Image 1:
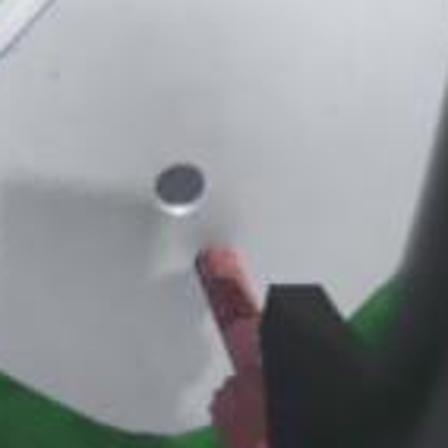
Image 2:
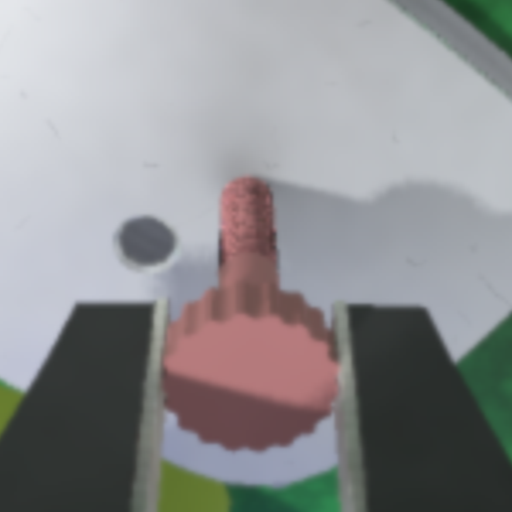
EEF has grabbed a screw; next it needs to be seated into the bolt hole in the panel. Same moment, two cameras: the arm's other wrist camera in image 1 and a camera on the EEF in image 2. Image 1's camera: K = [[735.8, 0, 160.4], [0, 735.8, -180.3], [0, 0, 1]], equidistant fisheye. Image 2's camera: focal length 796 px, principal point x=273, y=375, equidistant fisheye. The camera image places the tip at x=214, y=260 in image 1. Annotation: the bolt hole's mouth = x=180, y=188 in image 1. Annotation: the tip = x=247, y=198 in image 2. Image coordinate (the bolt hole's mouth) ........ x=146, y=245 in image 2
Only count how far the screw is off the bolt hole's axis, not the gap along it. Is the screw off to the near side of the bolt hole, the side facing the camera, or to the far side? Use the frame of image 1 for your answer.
far

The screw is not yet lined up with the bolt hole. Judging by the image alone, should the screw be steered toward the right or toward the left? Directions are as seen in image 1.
Toward the left
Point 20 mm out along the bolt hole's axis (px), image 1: x=210, y=272
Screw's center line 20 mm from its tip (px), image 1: x=251, y=349
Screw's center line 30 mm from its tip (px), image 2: x=250, y=362
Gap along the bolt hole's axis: 0.2 mm
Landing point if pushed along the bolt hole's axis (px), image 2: x=247, y=197
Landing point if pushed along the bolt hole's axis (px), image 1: x=214, y=259
